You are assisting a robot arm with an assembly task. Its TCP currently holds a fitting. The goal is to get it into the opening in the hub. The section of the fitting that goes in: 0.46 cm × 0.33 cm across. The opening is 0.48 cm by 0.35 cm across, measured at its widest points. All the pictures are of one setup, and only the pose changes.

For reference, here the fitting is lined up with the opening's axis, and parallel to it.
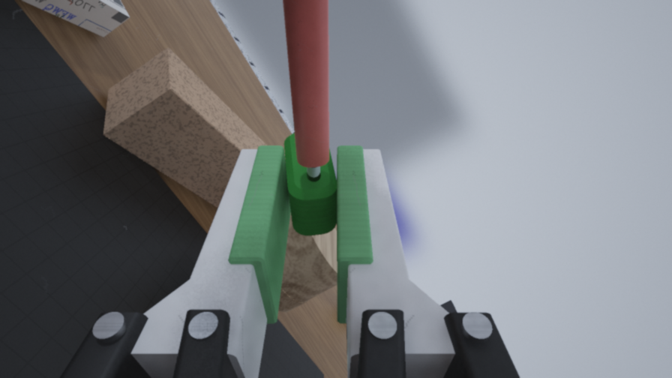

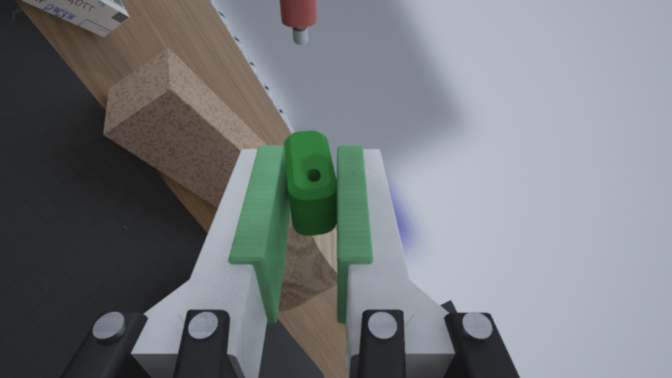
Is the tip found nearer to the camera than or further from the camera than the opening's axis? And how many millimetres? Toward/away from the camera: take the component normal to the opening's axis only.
15.6 mm further

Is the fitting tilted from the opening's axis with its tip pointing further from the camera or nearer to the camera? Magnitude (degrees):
4° further

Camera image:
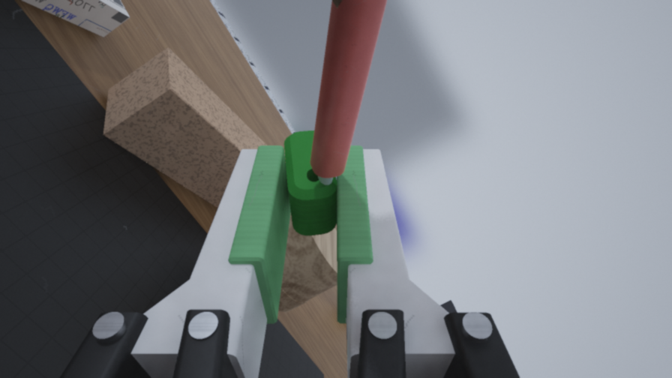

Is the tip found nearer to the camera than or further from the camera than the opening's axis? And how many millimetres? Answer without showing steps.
2.7 mm nearer

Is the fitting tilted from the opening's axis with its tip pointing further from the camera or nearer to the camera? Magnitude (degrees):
7° further

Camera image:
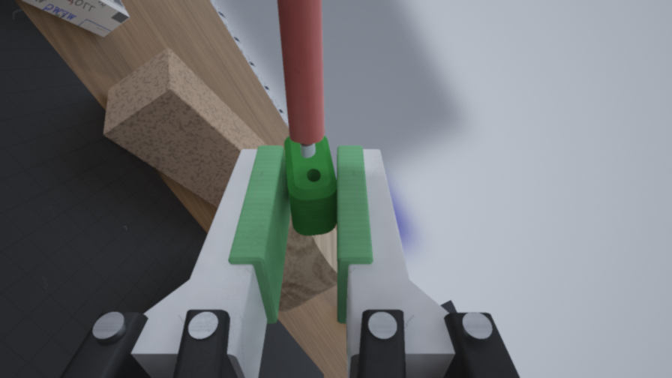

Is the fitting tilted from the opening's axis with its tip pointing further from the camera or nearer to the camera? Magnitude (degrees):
7° nearer

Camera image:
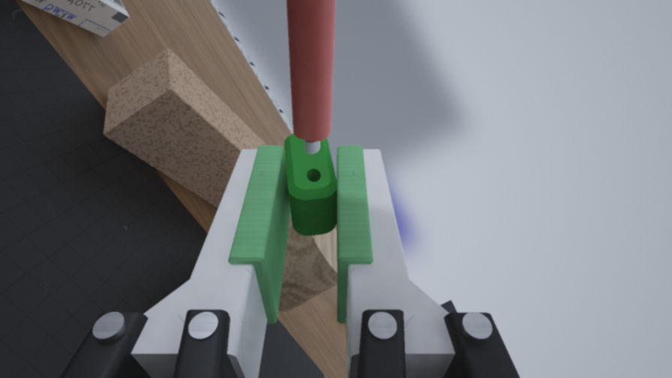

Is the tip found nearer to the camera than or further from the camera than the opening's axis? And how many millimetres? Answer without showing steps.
3.6 mm nearer

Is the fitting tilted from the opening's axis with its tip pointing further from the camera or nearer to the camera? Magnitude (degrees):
1° nearer
